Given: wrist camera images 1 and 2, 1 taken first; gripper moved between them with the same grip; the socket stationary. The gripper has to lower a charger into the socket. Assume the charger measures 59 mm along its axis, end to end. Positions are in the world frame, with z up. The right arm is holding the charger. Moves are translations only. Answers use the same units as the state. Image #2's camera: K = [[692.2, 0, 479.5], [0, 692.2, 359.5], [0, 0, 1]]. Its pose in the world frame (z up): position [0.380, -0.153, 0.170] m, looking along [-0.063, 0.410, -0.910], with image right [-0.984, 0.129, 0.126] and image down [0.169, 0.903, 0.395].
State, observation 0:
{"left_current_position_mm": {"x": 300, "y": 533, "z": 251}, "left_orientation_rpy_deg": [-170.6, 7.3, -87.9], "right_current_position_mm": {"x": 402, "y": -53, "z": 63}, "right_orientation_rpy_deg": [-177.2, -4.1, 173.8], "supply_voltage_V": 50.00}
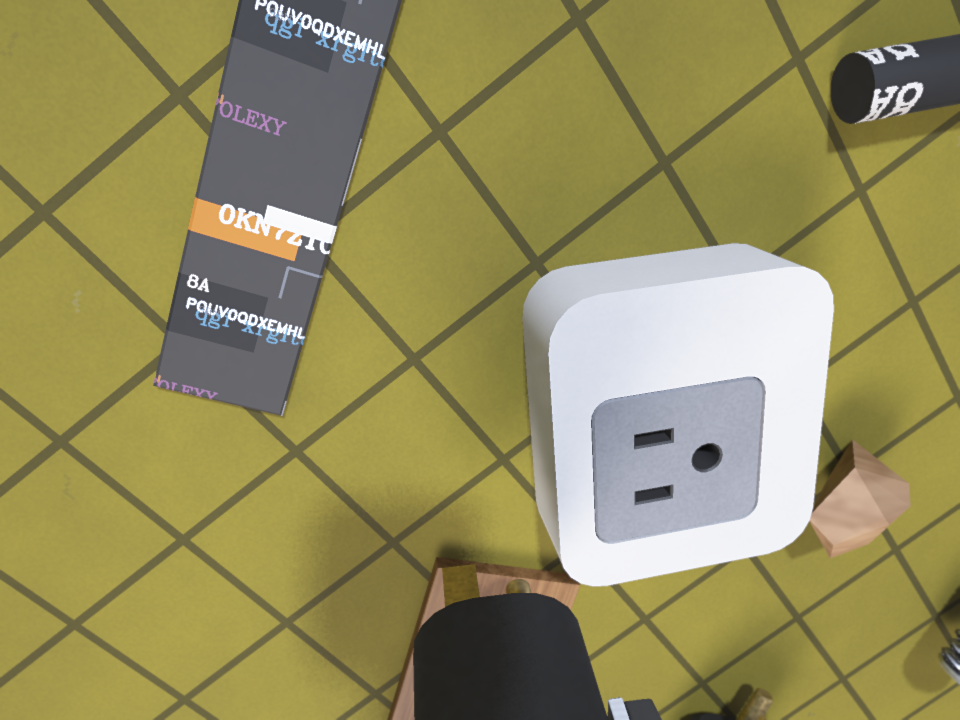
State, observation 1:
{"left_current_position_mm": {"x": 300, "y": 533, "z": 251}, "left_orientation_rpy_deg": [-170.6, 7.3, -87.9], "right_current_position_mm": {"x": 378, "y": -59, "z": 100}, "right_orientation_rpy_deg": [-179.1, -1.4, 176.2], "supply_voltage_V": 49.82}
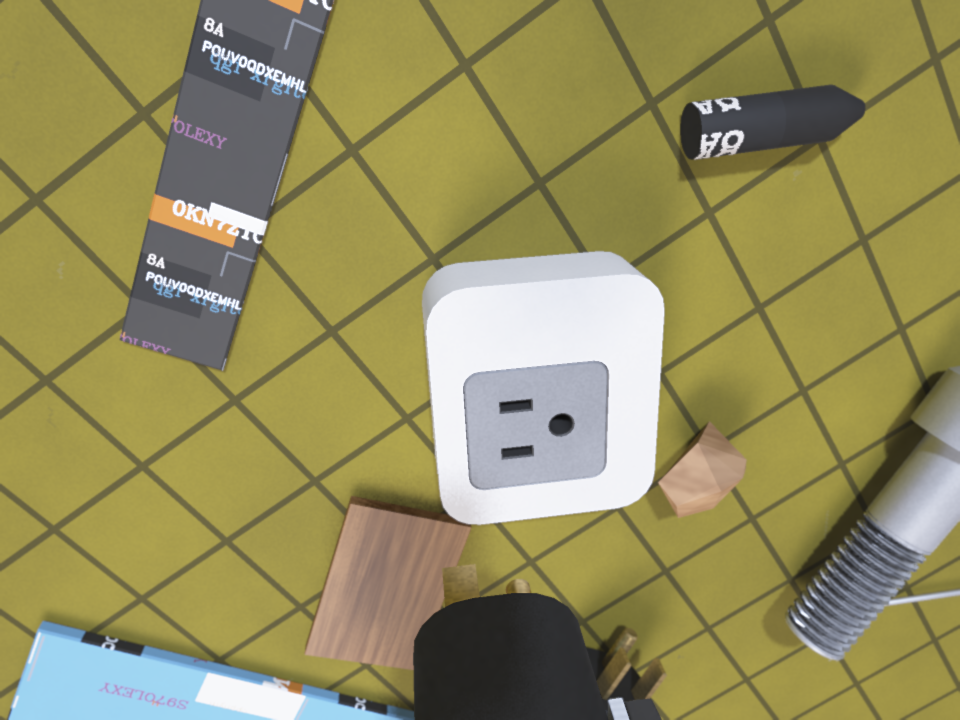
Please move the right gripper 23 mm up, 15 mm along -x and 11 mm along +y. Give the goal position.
{"x": 363, "y": -48, "z": 123}
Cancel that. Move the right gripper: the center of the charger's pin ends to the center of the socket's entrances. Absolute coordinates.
{"x": 359, "y": -69, "z": 60}
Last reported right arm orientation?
[-179.1, -1.4, 176.2]
